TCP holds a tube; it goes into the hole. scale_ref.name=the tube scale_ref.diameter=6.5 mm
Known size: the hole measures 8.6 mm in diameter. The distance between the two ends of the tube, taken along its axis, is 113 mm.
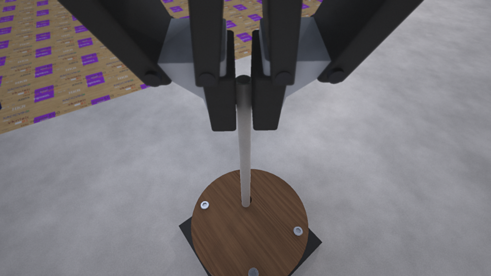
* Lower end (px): (245, 203)
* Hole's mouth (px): (246, 199)
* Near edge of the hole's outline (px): (246, 204)
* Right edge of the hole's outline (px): (251, 199)
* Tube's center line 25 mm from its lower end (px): (245, 188)
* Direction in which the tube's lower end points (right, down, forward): [0.01, 0.64, 0.77]
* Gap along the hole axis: 0.0022 m
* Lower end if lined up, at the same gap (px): (246, 198)
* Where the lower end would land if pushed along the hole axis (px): (245, 204)
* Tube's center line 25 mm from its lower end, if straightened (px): (246, 188)
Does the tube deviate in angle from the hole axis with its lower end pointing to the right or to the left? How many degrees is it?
Right, 1°
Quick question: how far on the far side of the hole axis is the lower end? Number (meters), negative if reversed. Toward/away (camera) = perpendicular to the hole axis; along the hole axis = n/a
-0.0039
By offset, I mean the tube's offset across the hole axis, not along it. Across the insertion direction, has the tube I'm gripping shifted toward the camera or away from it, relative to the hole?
It has shifted toward the camera.
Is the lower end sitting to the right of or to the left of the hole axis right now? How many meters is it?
Left, 0.0004 m
